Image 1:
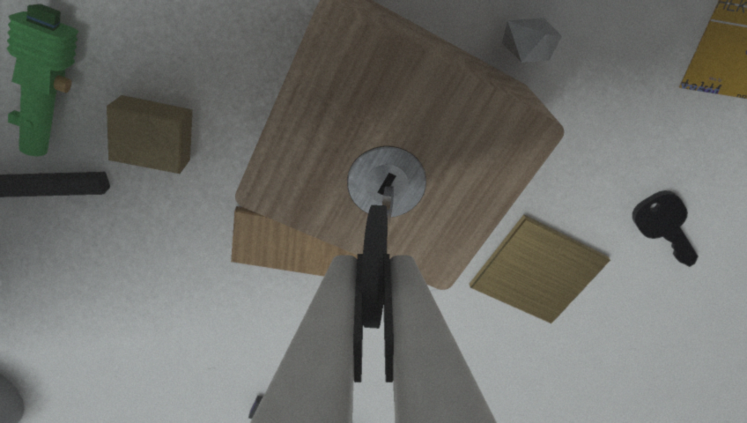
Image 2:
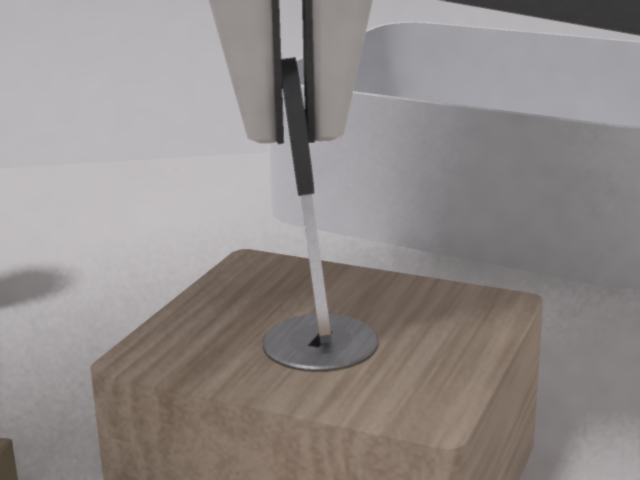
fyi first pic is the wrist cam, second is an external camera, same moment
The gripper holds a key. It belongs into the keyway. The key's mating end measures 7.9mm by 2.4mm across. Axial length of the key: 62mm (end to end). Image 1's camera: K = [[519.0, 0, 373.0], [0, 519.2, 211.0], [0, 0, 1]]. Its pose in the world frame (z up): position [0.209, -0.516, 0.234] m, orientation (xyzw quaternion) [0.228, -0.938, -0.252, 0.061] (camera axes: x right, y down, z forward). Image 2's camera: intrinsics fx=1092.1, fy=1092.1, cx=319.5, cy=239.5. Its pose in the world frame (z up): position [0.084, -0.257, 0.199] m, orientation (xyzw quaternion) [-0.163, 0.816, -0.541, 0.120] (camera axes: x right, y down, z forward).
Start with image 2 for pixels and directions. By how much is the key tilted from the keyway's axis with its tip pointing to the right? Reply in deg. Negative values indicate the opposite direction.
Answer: 6
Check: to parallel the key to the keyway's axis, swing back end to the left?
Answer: no
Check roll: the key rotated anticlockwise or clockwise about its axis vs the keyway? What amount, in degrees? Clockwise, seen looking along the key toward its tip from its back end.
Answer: anticlockwise, 27°
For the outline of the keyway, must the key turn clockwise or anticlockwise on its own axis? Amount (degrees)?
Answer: clockwise, 27°
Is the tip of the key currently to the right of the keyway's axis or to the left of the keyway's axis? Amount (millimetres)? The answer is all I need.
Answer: right, 1.2 mm
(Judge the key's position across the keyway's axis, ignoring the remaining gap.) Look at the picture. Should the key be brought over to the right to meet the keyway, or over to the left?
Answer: left
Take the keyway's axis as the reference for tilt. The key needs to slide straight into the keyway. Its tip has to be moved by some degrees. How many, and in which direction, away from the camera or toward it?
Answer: 5 degrees, away from the camera.
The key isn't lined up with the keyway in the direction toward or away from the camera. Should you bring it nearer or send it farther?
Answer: Farther
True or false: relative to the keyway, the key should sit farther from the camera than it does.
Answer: True
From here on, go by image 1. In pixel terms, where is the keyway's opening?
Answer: [386, 184]
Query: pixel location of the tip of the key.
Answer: [390, 189]
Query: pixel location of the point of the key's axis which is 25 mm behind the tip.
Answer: [383, 223]
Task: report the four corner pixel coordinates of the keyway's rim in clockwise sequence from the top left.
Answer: [389, 172], [396, 175], [384, 196], [377, 192]
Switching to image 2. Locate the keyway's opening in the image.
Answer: [320, 338]
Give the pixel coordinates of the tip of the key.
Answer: [325, 340]
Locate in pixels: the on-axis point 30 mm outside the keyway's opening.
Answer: [317, 211]
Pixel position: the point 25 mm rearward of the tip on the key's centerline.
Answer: [311, 231]
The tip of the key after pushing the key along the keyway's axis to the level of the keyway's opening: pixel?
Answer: [325, 342]
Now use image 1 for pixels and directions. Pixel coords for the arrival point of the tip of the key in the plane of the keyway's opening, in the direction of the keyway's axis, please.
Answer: [390, 189]
